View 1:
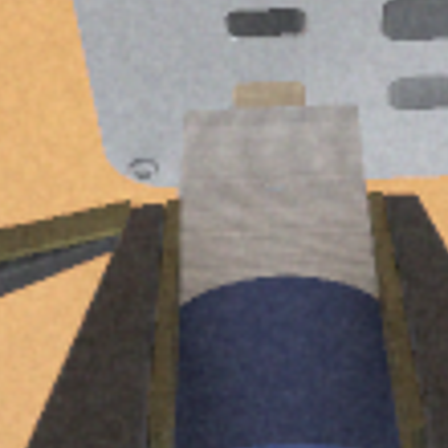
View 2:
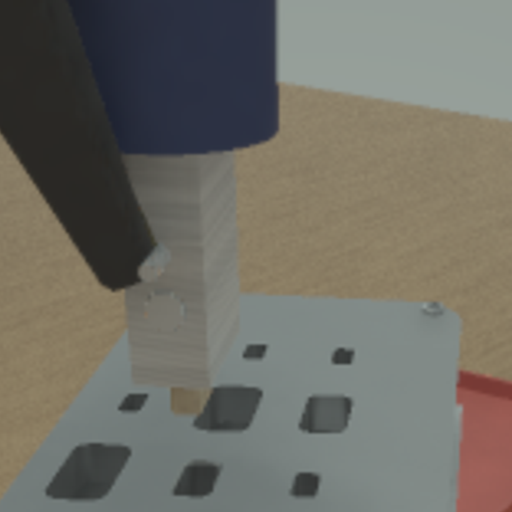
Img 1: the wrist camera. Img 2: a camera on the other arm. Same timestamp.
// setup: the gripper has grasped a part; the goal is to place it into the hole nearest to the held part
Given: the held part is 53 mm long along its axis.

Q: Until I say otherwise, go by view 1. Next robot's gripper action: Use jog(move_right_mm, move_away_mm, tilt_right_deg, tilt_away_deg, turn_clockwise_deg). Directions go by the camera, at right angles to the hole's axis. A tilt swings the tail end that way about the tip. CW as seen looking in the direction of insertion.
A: jog(0.0, 0.0, 0, 0, 0)
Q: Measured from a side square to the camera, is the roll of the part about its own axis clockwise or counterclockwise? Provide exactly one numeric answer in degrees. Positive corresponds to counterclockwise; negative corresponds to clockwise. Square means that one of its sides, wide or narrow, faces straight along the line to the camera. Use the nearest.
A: 0.0
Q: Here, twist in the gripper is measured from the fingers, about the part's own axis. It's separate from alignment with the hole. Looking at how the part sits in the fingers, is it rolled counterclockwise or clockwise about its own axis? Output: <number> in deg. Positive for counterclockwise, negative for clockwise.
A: 0.0
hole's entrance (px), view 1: [265, 25]
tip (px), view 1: [268, 91]
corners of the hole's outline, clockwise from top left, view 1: [225, 13], [304, 9], [304, 36], [228, 40]
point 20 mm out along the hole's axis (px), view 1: [271, 144]
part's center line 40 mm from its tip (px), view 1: [282, 379]
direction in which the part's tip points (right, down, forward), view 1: [0.00, -0.74, 0.67]
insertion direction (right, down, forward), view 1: [0.00, -0.74, 0.67]
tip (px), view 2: [192, 402]
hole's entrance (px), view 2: [196, 477]
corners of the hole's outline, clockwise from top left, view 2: [186, 460], [222, 462], [207, 496], [170, 493]
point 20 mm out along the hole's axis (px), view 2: [188, 342]
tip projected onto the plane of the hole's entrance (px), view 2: [196, 477]
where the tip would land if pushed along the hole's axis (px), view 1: [265, 25]
